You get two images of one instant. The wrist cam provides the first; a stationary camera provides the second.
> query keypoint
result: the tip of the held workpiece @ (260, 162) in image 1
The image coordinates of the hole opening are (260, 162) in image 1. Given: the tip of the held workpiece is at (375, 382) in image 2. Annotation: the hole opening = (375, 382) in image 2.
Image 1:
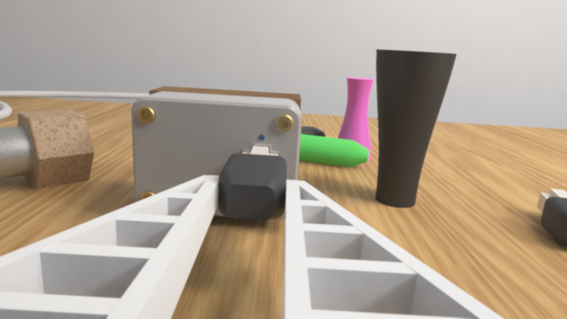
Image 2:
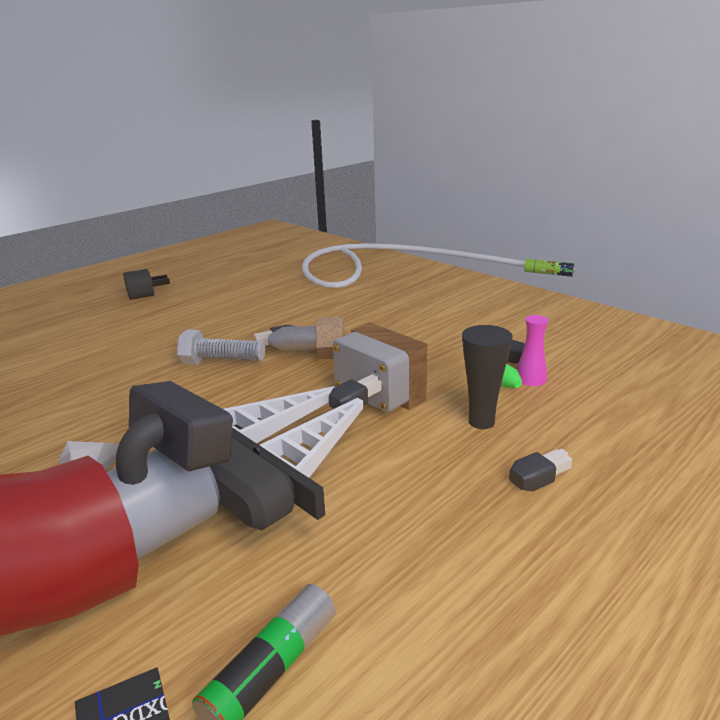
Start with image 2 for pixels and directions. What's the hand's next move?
It's lined up and straight, so slide it straight in.
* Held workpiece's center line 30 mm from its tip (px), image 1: (252, 192)
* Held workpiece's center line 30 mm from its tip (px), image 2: (342, 399)
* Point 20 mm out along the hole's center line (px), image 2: (354, 394)
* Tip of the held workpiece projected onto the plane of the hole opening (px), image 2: (375, 382)
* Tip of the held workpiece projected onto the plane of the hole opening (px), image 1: (260, 162)
